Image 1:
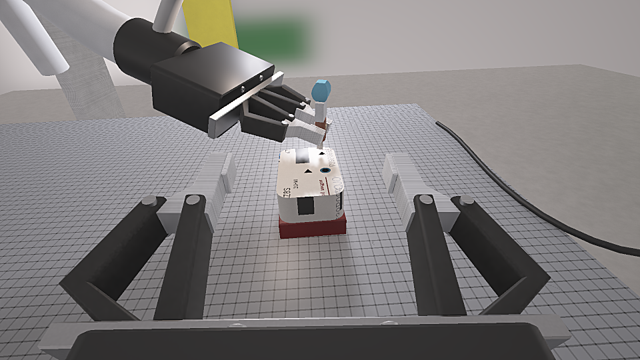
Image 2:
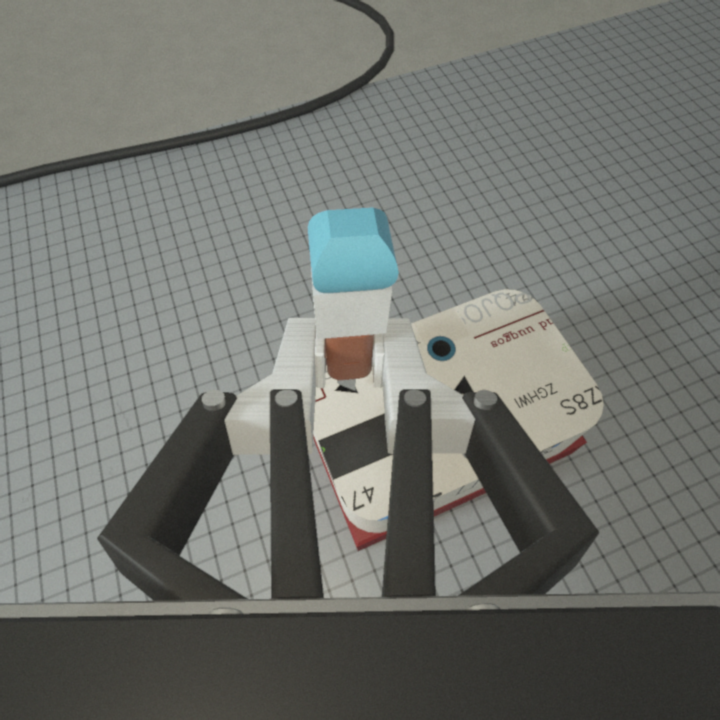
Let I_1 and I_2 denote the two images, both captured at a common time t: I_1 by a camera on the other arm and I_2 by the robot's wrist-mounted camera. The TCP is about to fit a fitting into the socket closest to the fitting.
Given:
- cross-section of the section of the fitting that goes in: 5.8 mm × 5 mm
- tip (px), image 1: (320, 148)
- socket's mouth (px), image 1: (321, 153)
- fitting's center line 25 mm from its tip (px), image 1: (320, 123)
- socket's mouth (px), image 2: (347, 385)
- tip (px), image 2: (348, 382)
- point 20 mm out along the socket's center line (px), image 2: (344, 355)
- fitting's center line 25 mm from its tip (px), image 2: (349, 335)
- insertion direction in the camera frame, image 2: [0.02, 0.45, 0.89]
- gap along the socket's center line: 5.4 mm
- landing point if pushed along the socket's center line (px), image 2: (349, 389)
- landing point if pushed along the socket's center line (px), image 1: (320, 153)

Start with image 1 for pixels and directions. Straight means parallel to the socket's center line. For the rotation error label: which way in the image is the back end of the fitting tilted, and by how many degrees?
Right, 3°

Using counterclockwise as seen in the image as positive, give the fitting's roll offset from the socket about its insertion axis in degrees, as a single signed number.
-16

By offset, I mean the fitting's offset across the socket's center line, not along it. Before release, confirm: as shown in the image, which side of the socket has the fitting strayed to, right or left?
Left

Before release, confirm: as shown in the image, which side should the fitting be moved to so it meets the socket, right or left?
Right

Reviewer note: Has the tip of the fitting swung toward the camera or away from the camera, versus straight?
The tip has swung 4° away from the camera.

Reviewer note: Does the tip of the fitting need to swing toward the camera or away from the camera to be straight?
The tip needs to swing 4° toward the camera.

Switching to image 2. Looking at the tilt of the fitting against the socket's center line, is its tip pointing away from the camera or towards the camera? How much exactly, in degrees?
4° towards
